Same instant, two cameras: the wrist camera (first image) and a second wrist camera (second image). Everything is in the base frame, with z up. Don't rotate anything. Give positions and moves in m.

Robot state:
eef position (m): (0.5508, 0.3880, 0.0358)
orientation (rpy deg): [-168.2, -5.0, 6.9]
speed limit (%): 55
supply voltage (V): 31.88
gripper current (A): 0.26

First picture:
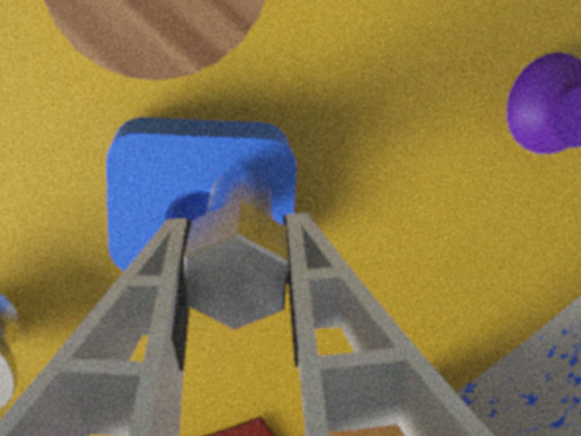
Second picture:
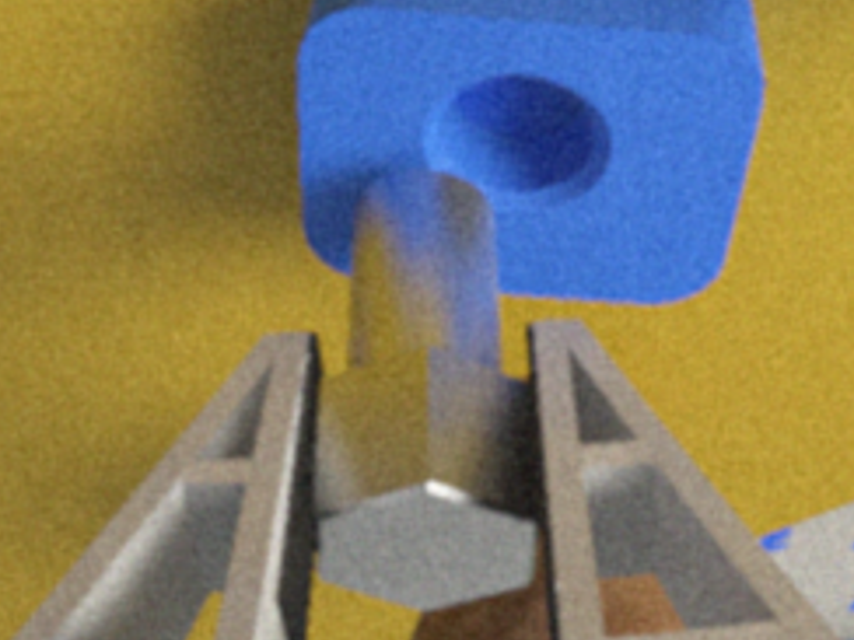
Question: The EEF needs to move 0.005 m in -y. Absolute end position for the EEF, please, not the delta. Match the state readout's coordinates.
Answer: (0.5508, 0.3830, 0.0358)
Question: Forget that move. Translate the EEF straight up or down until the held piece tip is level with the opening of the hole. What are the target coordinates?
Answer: (0.5508, 0.3880, 0.0332)
